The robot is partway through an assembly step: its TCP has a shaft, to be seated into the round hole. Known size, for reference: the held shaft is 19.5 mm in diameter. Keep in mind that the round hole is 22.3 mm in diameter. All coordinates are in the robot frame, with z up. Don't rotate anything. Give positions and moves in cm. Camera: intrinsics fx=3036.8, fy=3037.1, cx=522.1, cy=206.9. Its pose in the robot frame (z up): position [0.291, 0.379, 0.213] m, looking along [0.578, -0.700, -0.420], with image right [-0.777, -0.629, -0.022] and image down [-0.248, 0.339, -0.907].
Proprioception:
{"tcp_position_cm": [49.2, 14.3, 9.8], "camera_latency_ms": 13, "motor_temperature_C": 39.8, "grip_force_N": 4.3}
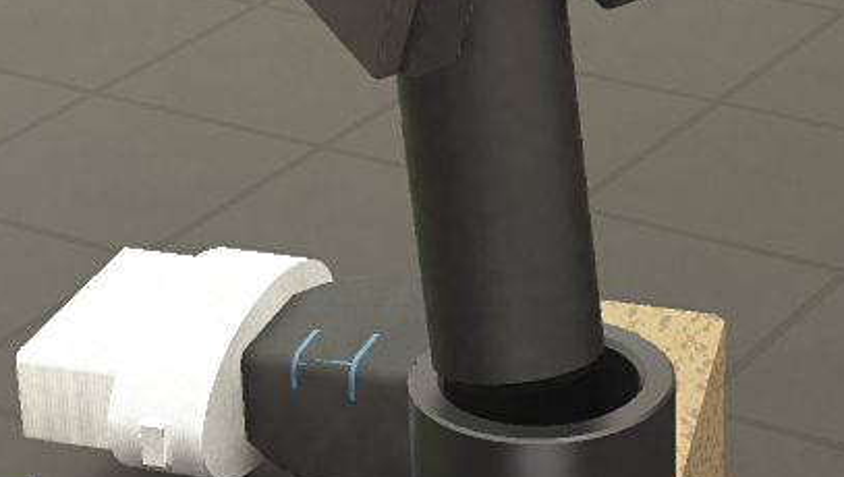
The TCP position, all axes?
[49.2, 14.3, 9.8]
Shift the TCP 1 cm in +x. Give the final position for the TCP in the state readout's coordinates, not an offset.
[50.2, 14.3, 9.8]
